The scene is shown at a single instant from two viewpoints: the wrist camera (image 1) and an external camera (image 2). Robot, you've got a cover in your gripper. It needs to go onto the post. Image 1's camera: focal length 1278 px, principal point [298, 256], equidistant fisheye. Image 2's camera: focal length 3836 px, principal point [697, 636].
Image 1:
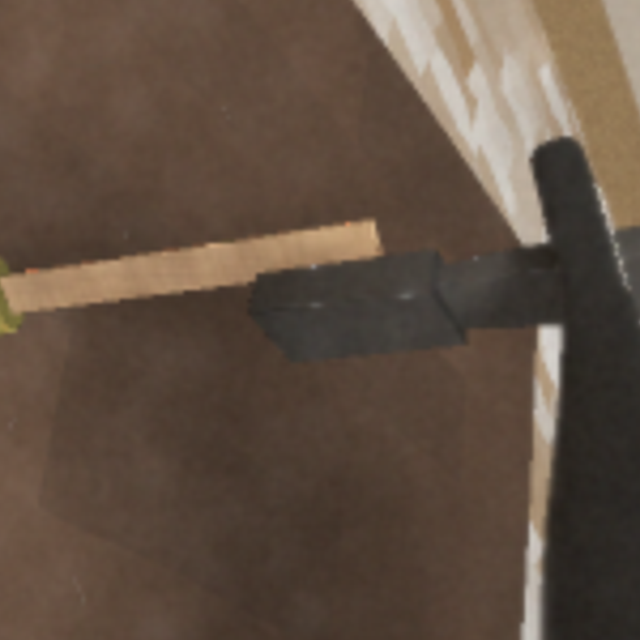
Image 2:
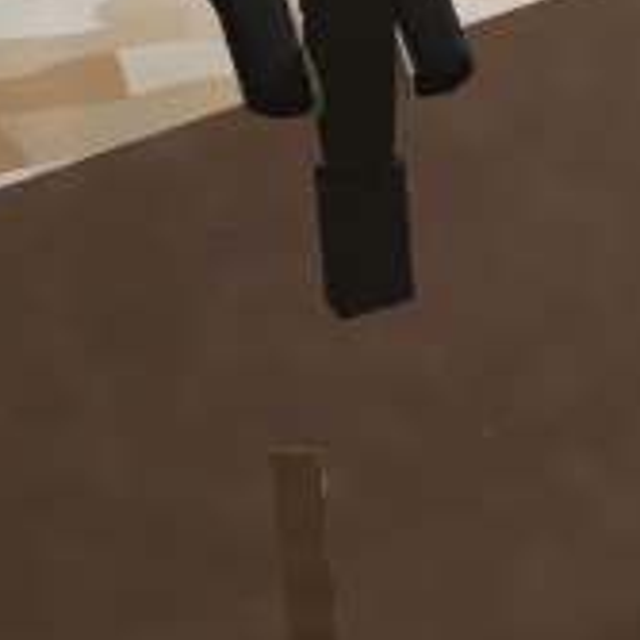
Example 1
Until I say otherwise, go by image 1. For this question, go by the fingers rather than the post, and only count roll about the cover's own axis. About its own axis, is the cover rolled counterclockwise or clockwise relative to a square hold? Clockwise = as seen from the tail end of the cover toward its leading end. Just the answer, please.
counterclockwise

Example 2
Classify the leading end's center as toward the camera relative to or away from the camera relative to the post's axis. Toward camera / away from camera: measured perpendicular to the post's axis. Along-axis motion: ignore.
toward

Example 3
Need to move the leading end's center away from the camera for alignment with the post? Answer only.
yes

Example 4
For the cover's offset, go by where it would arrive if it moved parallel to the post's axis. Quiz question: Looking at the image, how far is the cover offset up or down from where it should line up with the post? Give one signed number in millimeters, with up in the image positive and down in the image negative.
-7 mm

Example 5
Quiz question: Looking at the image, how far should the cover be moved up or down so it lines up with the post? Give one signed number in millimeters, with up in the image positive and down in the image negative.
+7 mm

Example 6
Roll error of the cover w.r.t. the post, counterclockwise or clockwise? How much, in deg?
counterclockwise, 32 degrees

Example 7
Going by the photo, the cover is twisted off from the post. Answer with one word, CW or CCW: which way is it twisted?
CCW
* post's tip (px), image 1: [378, 241]
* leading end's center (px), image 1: [272, 318]
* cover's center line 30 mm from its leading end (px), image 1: [553, 285]
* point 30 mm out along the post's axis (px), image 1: [613, 208]
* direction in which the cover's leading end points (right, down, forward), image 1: [-0.88, 0.12, 0.45]
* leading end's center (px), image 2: [369, 301]
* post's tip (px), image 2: [295, 449]
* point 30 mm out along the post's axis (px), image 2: [275, 234]
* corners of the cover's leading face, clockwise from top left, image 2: [324, 302], [398, 280], [415, 301], [340, 323]
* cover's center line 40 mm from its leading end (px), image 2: [348, 17]
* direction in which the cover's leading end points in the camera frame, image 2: [0.01, 0.78, 0.63]
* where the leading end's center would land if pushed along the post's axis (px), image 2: [369, 302]
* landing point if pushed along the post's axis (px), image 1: [271, 319]
